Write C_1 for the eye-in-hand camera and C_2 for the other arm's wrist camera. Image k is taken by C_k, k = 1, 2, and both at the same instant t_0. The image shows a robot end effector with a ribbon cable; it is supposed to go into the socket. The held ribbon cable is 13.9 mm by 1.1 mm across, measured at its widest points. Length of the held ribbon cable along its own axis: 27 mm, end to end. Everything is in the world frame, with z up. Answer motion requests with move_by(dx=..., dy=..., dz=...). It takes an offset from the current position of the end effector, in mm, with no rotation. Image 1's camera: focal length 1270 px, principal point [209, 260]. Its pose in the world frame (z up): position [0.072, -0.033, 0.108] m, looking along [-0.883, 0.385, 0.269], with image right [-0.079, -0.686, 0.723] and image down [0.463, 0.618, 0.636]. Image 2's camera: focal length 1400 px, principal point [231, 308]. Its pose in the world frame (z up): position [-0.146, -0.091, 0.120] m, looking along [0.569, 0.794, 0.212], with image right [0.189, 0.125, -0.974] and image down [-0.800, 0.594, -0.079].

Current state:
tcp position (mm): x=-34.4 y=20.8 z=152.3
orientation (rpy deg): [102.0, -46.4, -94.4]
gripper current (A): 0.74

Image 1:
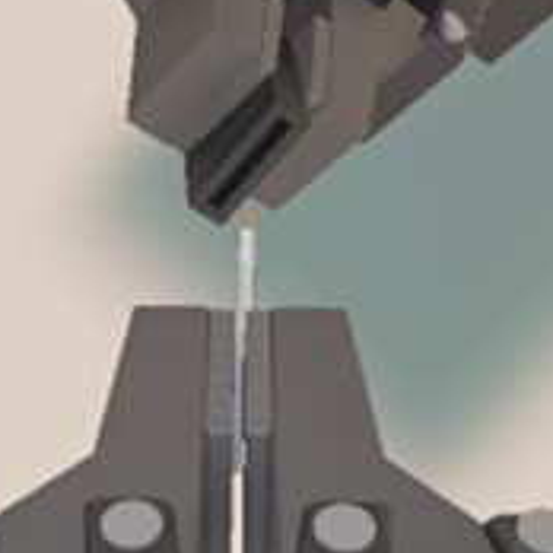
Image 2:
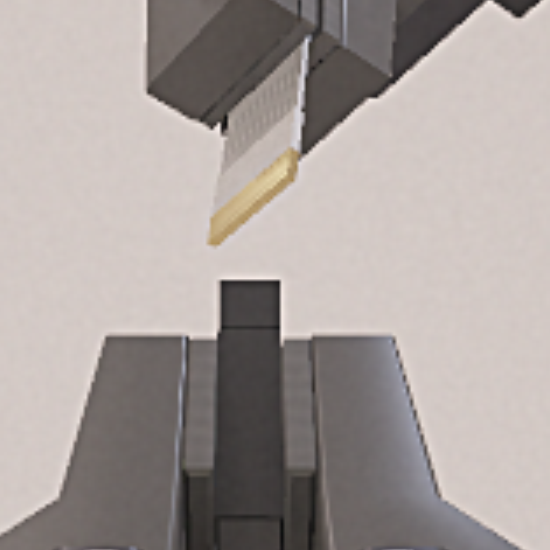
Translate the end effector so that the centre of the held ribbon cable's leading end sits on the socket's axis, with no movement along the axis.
move_by(dx=0.0, dy=-2.4, dz=-0.2)
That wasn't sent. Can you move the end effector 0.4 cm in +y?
move_by(dx=0.0, dy=4.0, dz=0.0)
